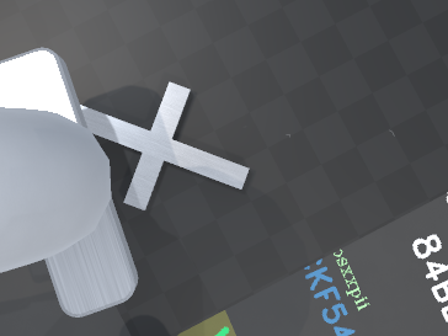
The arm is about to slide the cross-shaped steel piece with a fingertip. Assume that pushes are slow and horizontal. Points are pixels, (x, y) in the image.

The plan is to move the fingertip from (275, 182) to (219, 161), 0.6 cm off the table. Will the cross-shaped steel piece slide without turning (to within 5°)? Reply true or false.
true
